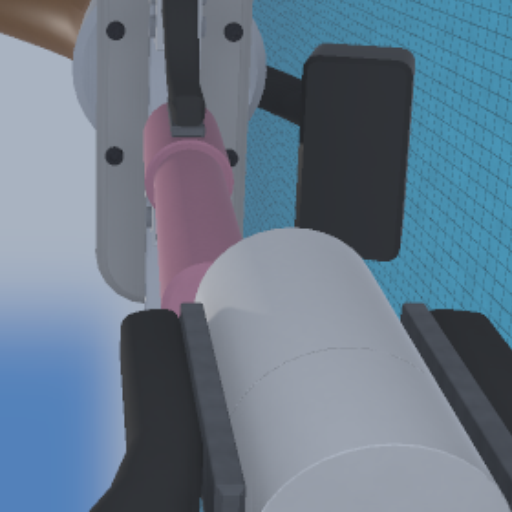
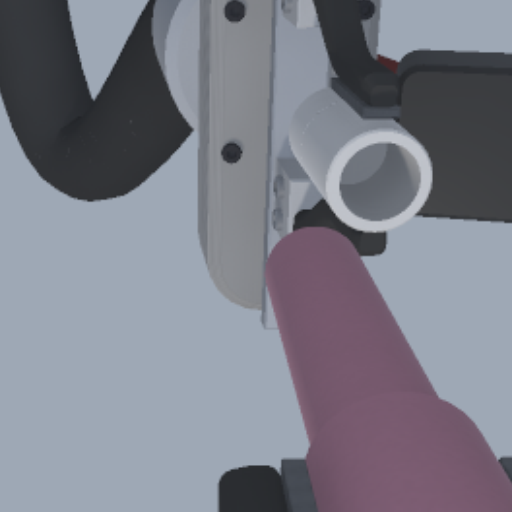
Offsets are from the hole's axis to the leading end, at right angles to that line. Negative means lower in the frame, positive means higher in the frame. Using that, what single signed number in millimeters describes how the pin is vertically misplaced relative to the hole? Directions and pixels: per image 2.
-3 mm

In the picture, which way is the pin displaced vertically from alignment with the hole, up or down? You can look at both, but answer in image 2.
Down

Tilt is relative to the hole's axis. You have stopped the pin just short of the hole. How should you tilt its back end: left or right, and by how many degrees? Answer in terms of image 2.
Right, 5°

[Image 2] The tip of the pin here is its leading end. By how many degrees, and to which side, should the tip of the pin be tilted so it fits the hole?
5° to the left

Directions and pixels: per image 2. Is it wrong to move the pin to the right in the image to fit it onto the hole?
No

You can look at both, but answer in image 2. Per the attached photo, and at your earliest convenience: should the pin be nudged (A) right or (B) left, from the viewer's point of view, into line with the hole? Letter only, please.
A

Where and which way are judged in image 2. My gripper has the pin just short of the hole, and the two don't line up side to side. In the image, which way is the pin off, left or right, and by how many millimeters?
Left, 18 mm

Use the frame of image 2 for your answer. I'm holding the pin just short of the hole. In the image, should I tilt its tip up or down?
Up
